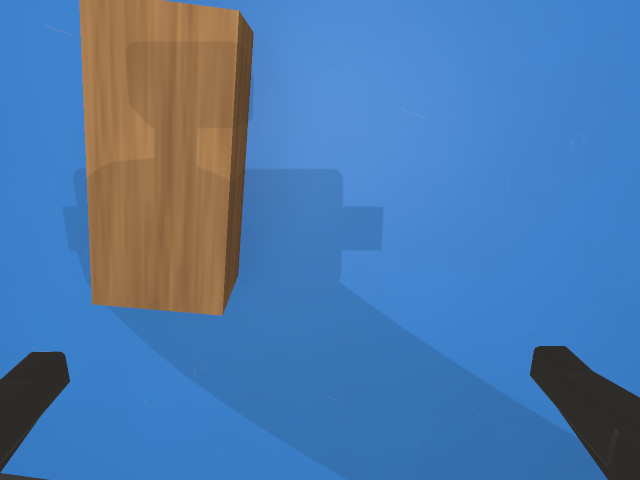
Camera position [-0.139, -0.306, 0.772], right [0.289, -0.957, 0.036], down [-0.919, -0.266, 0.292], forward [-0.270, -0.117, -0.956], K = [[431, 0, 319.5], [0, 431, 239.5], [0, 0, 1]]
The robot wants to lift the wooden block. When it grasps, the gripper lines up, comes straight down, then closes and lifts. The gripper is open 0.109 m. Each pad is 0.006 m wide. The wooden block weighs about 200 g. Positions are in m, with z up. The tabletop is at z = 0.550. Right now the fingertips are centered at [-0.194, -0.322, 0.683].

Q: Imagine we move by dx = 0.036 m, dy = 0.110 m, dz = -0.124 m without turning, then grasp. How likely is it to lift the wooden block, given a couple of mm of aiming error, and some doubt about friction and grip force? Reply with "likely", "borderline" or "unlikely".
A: unlikely

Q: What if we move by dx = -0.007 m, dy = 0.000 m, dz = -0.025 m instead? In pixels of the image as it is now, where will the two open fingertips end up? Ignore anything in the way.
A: [109, 338] and [479, 335]

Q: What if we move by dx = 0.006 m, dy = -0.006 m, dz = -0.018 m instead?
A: [129, 315] and [527, 312]

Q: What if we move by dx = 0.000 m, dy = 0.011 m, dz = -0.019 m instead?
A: [62, 316] and [459, 313]

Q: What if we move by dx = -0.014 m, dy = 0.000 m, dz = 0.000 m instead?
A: [61, 416] and [507, 409]

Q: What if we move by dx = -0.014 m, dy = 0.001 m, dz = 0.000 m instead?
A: [58, 414] and [505, 407]

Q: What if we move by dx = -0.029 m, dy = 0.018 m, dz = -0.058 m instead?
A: [90, 331] and [381, 328]

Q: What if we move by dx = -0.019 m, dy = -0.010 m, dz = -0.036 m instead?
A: [149, 359] and [478, 355]
